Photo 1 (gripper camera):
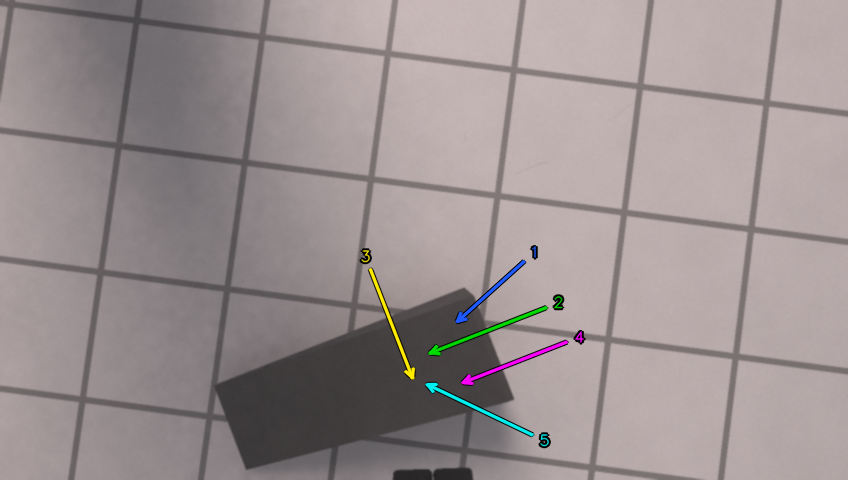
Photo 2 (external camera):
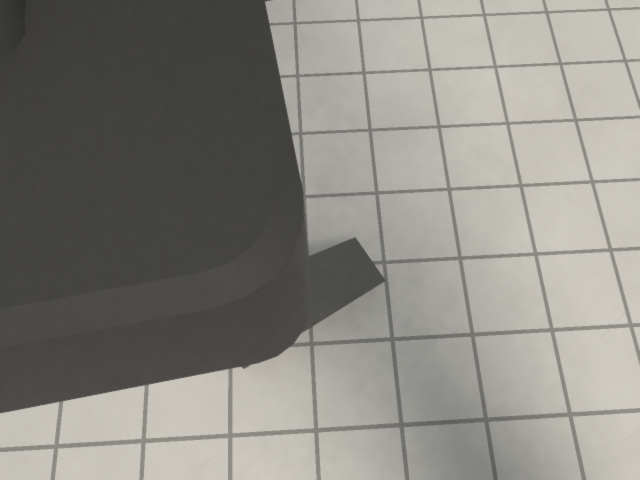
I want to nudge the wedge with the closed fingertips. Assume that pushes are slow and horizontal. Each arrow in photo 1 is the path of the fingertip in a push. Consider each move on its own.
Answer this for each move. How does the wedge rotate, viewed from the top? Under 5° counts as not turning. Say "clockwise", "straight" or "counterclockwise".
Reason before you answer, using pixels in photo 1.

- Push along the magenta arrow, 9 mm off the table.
Center of mass: (390, 370)
Path: (566, 342) to (463, 382)
Looking along the push, its line passes 13 mm left of the center of mass.
Pushing on the left turns it clockwise.
Answer: clockwise

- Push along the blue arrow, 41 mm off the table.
Center of mass: (390, 370)
Path: (523, 261) to (457, 321)
The line of the push goes through the center of mass.
That leaves almost no lever to turn it.
Answer: straight
